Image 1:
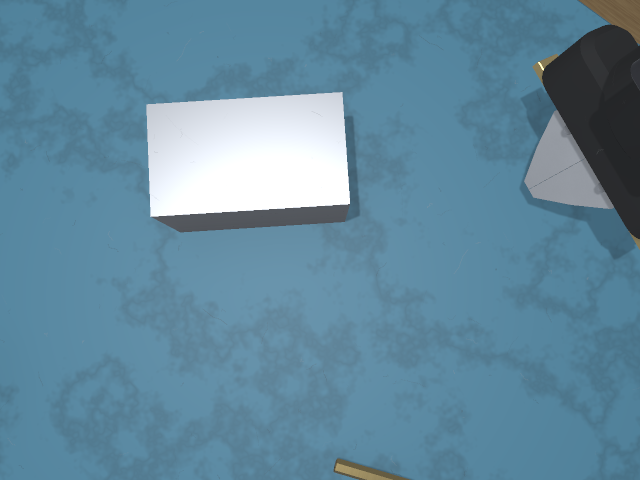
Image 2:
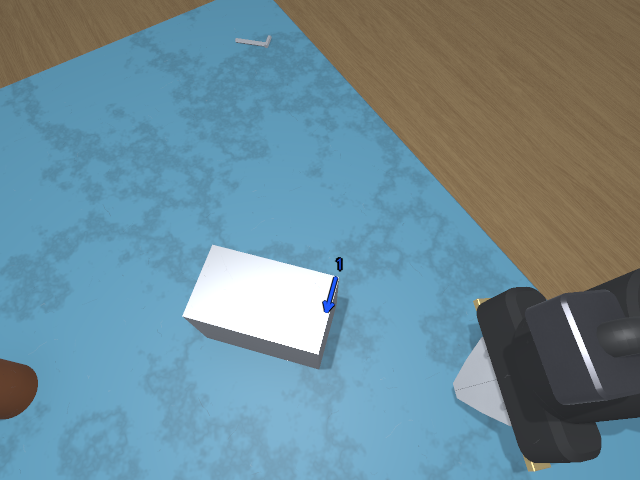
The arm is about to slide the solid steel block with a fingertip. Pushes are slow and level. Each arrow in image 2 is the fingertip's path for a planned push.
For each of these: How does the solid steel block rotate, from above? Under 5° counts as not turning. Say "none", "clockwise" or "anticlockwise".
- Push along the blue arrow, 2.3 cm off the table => clockwise
